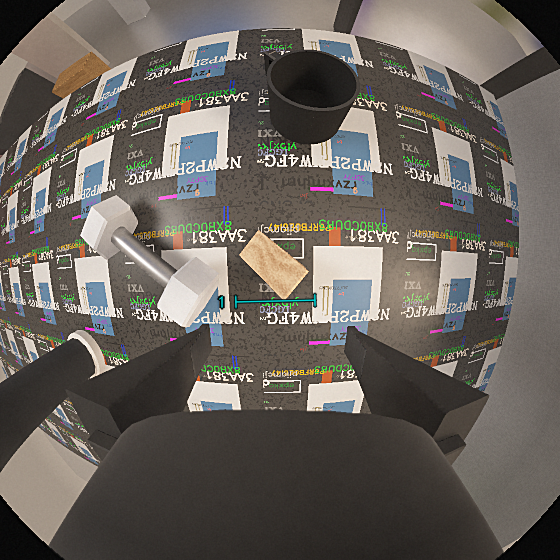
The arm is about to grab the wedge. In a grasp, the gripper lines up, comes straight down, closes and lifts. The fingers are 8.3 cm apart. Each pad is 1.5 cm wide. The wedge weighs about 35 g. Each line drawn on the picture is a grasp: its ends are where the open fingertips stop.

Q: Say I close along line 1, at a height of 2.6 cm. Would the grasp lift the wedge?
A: No.

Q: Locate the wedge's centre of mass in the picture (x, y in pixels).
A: (277, 267)
